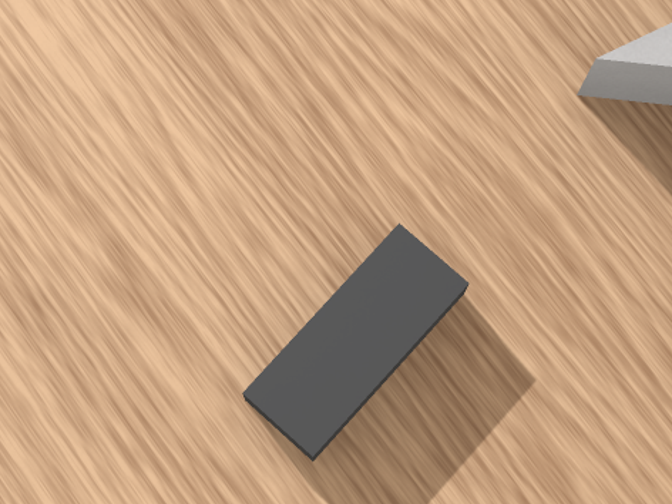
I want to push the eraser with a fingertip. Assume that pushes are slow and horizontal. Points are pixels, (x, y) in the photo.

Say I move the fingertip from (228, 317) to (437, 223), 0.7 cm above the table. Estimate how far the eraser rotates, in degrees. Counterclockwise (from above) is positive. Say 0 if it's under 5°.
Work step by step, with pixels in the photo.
In the photo, it goes mostly right.
The center of mass is at (356, 342).
The push's line passes above the center of mass.
Pushing right, above the center of mass, turns it clockwise.
Answer: -14
